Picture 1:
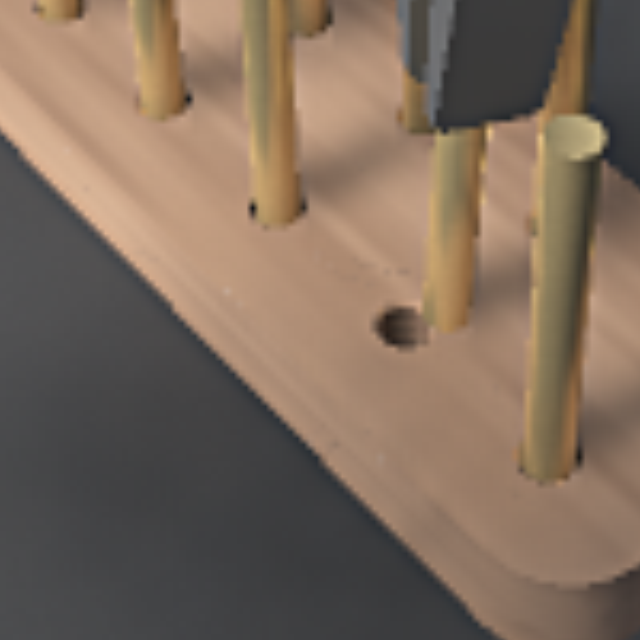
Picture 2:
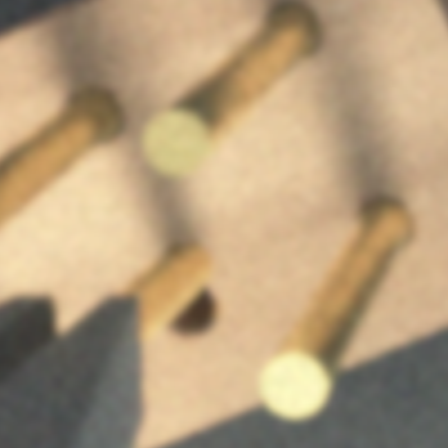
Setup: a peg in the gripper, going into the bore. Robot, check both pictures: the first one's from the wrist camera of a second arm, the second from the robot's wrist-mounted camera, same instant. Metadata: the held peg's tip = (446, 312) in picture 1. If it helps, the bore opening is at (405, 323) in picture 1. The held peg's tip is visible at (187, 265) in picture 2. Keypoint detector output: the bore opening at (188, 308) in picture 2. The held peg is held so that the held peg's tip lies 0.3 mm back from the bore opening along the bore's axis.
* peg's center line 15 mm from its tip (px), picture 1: (456, 194)
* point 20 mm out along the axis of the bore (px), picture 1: (404, 169)
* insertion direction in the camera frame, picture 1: [0.05, 0.73, 0.68]
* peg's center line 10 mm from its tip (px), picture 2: (153, 296)
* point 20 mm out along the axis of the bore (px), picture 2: (123, 391)
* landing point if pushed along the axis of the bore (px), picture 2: (187, 265)
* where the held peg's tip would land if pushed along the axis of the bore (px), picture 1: (446, 314)
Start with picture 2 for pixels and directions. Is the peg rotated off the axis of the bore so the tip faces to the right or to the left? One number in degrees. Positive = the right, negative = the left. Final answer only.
+1
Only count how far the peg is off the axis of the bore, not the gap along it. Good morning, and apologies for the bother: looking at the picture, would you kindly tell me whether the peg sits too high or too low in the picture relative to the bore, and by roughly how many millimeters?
Too high, by 3.8 mm
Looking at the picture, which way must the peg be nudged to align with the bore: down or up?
Down
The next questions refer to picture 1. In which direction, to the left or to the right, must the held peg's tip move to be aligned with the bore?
left
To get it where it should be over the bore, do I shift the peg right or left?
left
